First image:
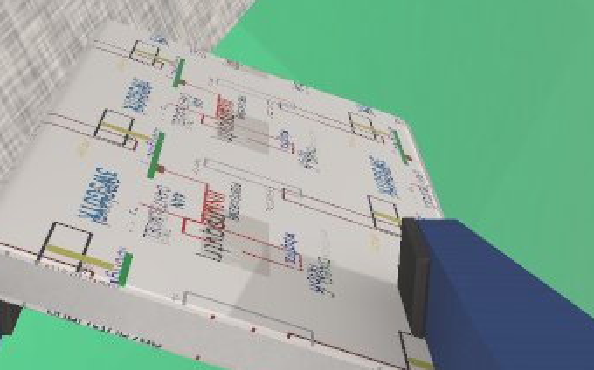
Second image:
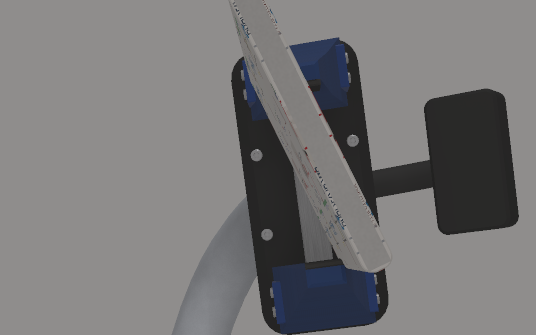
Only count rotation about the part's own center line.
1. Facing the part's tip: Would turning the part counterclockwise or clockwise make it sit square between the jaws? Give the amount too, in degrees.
clockwise, 18°
